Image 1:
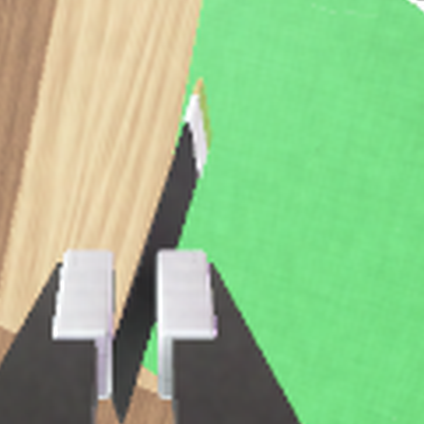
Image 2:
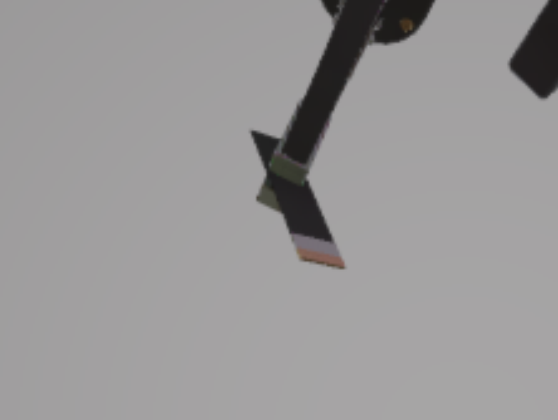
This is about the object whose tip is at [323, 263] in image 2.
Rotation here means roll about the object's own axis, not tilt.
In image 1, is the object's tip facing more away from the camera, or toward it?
Away
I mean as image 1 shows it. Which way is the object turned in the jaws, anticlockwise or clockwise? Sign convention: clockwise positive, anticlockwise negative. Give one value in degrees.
-9.5
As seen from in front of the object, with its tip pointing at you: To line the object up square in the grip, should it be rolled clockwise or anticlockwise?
Anticlockwise
